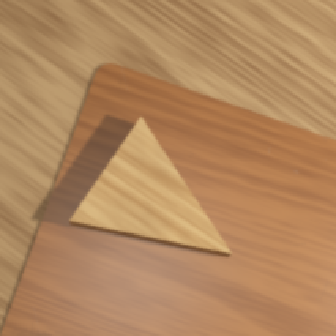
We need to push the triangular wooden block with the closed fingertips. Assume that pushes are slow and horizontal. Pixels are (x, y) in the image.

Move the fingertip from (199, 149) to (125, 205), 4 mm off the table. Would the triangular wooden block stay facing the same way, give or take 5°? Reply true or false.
false
